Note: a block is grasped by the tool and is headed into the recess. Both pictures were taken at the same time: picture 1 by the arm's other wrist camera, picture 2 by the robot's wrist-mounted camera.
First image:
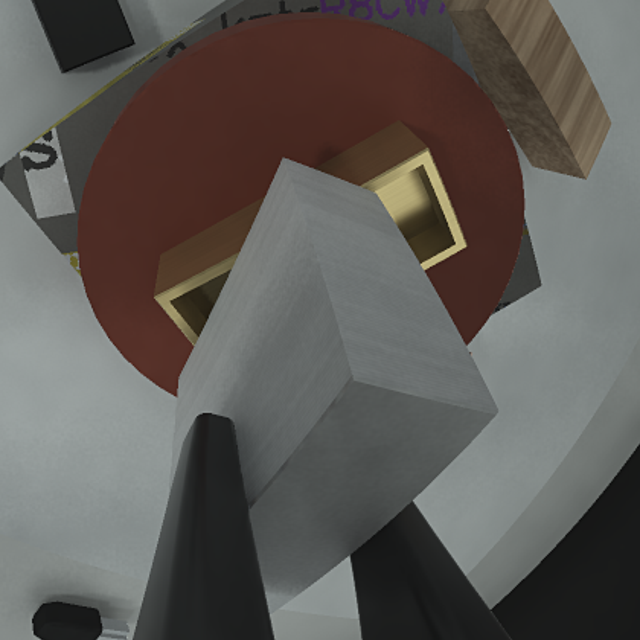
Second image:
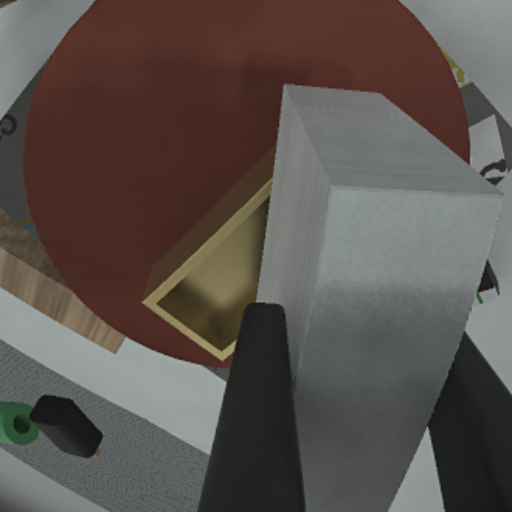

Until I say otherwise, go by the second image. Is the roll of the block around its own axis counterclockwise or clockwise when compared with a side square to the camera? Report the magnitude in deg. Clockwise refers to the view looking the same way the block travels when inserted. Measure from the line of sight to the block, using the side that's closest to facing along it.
Clockwise, 24°

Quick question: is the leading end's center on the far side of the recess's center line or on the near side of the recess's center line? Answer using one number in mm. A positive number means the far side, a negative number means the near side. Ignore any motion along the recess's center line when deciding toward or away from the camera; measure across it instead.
-5

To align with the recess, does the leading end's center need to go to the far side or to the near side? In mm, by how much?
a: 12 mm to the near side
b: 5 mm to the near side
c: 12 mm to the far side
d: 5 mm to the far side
d

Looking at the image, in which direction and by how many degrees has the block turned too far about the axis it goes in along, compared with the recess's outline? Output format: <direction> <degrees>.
counterclockwise 37

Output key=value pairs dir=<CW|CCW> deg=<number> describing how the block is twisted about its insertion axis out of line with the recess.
dir=CCW deg=37

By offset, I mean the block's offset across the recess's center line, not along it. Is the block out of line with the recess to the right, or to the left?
right

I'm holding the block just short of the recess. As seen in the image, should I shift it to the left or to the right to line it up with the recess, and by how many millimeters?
To the left, 9 mm
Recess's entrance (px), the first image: [315, 274]
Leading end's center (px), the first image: [269, 295]
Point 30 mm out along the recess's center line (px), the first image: [343, 375]
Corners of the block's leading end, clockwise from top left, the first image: [282, 156], [375, 192], [256, 397], [178, 376]
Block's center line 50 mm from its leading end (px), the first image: [295, 502]
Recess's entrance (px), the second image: [277, 250]
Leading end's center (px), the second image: [313, 220]
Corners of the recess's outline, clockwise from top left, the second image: [155, 303], [340, 124], [404, 186], [221, 351]
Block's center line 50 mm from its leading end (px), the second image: [359, 371]
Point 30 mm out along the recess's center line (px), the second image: [288, 331]
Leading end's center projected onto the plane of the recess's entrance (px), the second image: [313, 219]
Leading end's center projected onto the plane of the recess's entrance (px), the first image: [269, 294]
